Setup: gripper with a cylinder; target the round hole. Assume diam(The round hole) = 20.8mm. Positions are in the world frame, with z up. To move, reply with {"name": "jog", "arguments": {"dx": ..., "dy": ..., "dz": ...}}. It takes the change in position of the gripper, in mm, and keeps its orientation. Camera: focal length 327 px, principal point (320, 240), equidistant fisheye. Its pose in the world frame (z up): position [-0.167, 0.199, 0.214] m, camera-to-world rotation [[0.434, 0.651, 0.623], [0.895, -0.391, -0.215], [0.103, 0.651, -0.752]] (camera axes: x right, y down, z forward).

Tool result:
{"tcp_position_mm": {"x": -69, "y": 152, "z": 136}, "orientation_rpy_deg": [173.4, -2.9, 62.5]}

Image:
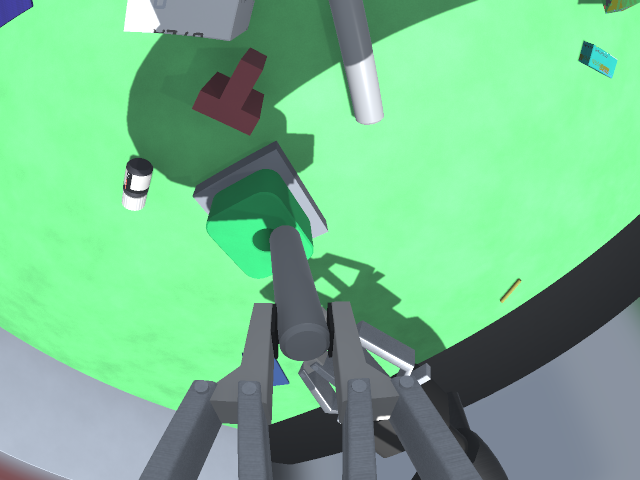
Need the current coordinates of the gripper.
{"x": -69, "y": 152, "z": 136}

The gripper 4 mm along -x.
{"name": "jog", "arguments": {"dx": -4, "dy": 0, "dz": 0}}
